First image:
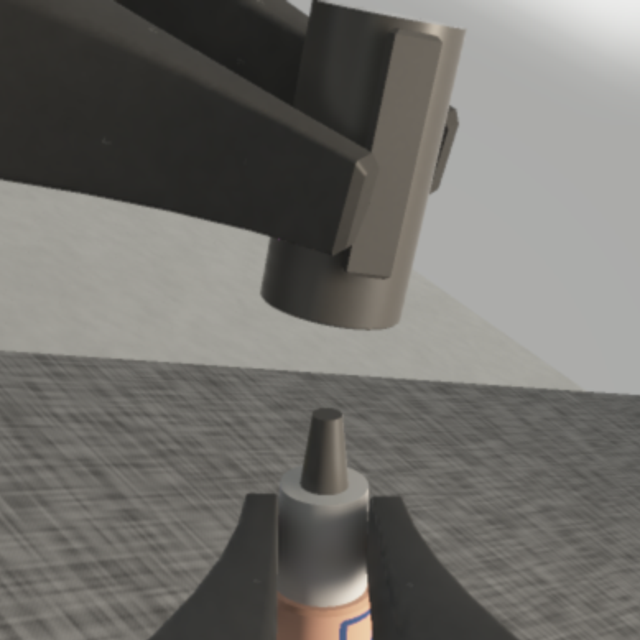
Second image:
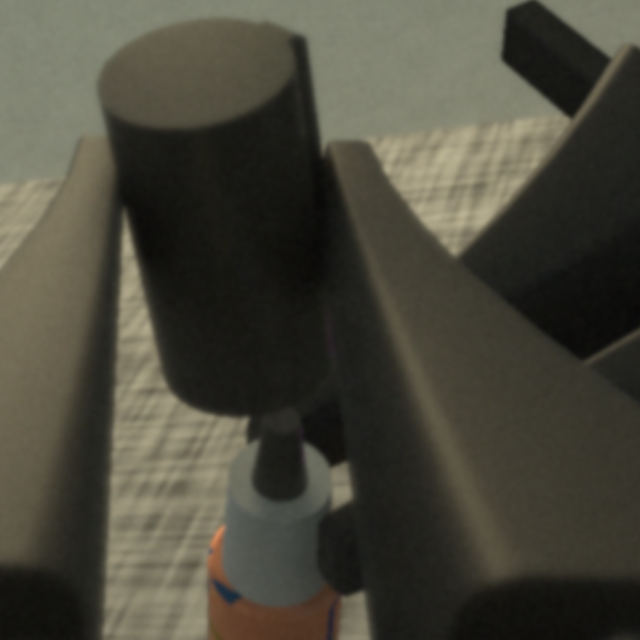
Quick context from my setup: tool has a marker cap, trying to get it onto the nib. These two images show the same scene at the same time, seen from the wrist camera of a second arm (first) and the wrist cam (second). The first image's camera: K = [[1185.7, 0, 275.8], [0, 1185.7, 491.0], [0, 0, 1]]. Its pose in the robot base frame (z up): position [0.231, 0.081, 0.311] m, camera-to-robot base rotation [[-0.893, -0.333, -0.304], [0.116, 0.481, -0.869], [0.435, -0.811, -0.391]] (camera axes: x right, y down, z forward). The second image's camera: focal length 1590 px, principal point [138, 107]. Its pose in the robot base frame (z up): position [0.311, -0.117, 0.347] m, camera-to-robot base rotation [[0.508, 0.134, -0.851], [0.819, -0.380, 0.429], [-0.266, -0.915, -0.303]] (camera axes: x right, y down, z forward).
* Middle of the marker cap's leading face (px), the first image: [329, 307]
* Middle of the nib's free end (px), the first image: [327, 414]
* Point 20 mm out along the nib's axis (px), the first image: [334, 252]
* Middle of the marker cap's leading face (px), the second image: [248, 356]
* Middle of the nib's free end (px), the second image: [282, 419]
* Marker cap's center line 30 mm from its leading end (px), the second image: [200, 99]
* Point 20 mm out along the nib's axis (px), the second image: [288, 281]
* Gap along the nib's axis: 12.0 mm
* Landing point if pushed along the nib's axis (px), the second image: [246, 436]
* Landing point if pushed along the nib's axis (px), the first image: [325, 399]
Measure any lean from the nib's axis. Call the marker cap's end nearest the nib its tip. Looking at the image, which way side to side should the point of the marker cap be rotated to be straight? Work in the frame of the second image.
Left
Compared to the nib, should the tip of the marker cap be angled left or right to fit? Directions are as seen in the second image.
Left.
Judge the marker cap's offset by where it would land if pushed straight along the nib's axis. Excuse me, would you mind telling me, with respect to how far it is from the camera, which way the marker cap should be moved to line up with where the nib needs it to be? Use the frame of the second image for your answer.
Farther from the camera
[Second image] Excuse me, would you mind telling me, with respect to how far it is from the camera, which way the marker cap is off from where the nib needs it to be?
Too near the camera
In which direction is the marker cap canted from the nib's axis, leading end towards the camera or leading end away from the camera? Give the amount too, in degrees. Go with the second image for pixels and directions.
Towards, 5 degrees
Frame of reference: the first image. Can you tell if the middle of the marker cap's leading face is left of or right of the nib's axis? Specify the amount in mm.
Left, 0.3 mm
